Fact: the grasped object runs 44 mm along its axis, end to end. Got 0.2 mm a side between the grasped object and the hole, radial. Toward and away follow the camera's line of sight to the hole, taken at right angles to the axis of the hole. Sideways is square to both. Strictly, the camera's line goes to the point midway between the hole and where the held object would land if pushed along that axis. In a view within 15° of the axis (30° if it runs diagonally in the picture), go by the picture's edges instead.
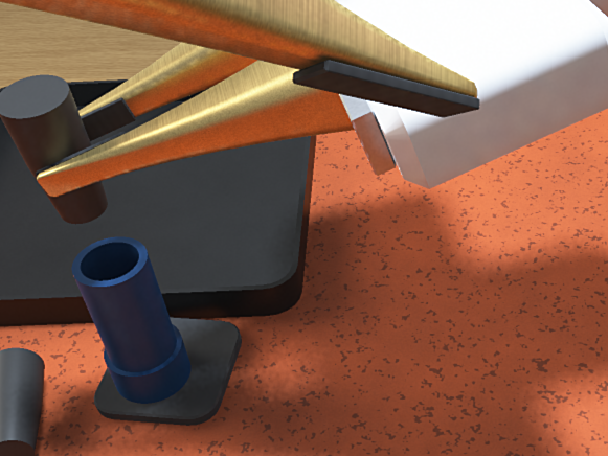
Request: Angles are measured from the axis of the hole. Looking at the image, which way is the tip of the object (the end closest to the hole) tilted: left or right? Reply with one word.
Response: right
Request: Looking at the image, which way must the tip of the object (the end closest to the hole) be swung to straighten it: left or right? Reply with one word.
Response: left
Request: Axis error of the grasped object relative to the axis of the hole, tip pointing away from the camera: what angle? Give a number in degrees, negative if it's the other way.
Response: +3
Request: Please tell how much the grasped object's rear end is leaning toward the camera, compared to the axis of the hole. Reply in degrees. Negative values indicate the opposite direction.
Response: +3
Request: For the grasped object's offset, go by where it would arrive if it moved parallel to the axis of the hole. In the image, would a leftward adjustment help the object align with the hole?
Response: No
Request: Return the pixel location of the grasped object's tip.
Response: x=83, y=207
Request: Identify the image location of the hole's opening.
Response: x=109, y=261
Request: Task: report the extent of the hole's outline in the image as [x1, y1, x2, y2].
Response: [80, 242, 139, 281]
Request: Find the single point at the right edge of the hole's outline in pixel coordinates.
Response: x=138, y=251
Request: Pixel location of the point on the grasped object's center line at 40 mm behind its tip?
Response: x=37, y=106
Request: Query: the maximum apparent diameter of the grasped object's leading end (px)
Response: 49 px
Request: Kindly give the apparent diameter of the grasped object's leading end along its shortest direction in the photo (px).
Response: 30 px
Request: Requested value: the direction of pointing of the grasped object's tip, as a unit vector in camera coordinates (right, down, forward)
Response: [0.05, 0.65, 0.76]
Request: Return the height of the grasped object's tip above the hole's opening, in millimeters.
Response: 24.1 mm
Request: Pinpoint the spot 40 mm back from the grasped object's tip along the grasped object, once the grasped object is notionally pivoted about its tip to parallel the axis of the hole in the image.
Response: x=42, y=100
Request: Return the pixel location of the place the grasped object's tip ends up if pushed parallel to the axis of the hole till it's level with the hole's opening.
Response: x=105, y=262
